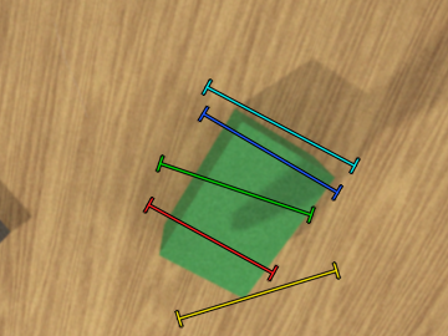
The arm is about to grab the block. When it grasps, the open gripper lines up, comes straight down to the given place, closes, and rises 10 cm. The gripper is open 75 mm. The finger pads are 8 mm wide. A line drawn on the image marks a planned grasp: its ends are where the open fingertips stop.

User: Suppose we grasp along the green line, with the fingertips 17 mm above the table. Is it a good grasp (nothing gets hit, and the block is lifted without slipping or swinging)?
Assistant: Yes
